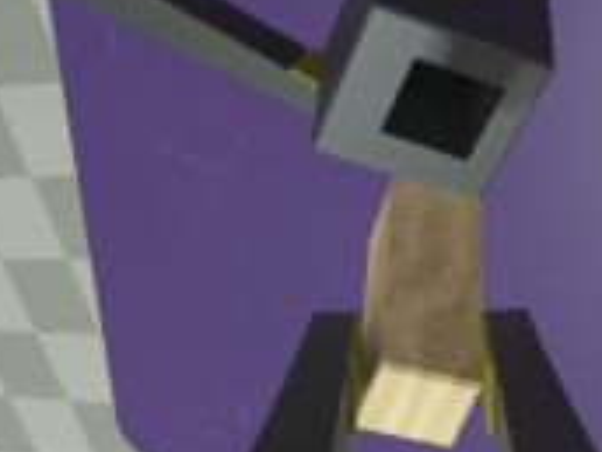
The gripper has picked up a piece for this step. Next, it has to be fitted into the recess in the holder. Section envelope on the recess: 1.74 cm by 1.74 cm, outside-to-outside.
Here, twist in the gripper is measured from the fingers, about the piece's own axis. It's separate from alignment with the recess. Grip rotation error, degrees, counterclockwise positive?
-17°
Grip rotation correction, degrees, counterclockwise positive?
+17°
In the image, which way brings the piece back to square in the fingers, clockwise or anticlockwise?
anticlockwise
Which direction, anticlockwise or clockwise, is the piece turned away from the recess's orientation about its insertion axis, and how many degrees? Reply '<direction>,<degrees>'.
anticlockwise,5
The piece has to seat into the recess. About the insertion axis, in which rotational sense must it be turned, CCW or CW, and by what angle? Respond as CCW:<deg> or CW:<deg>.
CW:5
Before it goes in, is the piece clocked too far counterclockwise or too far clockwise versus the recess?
counterclockwise
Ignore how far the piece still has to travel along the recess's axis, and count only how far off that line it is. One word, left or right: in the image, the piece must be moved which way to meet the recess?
right
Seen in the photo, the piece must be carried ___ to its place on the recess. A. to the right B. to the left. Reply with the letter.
A
